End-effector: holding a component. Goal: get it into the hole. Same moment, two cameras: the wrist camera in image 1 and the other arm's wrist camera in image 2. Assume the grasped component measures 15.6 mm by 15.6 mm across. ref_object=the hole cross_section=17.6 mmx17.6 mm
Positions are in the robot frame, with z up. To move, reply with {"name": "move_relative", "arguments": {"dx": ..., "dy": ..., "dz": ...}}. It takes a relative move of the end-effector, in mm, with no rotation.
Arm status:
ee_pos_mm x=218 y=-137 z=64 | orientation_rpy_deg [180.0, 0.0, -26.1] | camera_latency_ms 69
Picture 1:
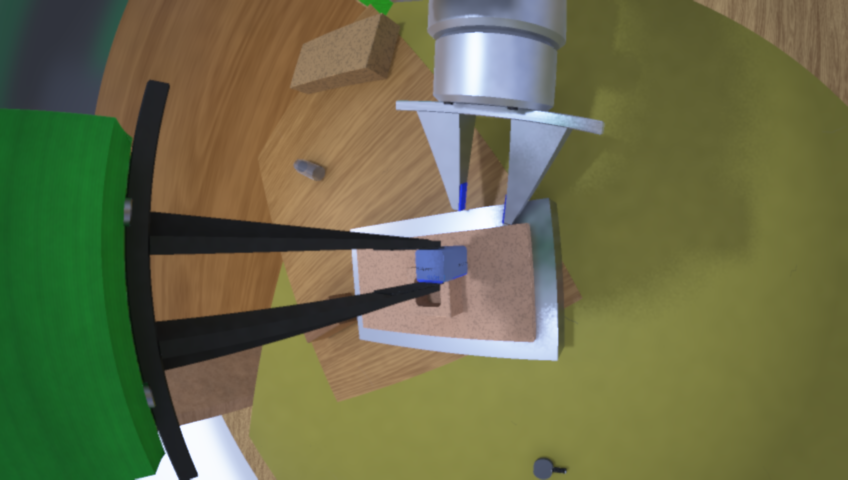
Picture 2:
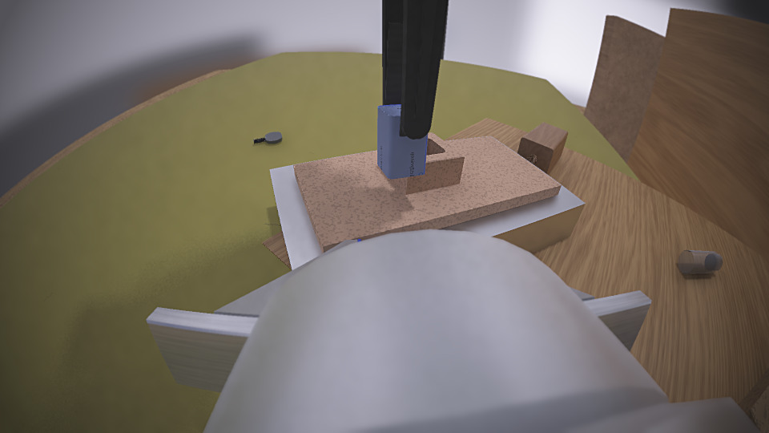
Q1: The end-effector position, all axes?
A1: x=218 y=-137 z=64

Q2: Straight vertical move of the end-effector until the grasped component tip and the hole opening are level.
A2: {"name": "move_relative", "arguments": {"dx": 0, "dy": 0, "dz": -1}}
